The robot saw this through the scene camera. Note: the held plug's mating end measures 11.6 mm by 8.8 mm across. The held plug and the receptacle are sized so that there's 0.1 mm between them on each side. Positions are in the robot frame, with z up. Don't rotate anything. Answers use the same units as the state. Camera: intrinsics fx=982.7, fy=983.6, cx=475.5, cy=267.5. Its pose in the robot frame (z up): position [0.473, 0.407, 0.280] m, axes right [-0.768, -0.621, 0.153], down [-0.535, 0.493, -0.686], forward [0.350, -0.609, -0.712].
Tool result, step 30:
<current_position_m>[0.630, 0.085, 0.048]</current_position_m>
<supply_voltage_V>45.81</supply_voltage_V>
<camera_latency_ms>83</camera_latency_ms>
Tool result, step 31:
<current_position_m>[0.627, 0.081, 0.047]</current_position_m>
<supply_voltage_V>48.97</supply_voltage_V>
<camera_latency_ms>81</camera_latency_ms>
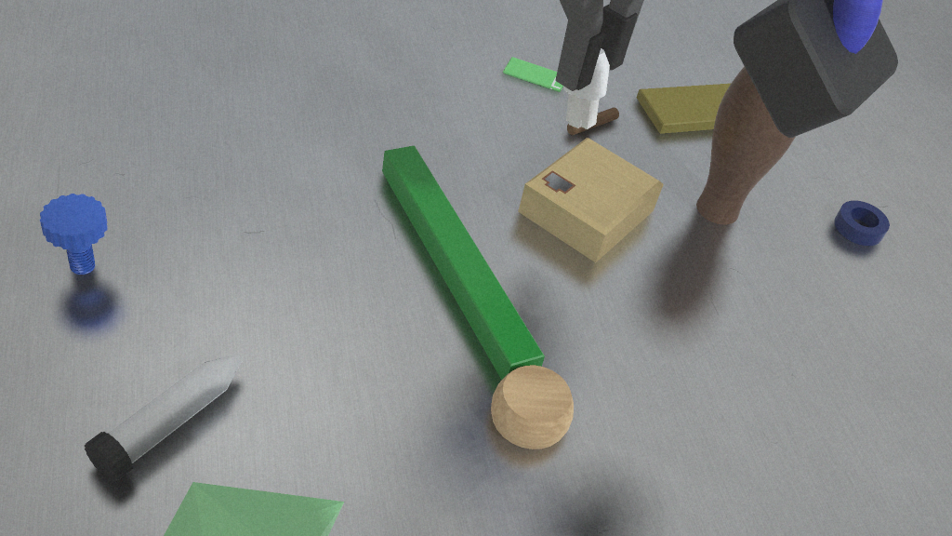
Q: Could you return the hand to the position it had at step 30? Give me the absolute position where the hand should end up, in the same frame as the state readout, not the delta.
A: [0.630, 0.085, 0.048]

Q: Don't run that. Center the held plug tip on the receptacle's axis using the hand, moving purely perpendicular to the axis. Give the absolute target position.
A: [0.628, 0.085, 0.047]
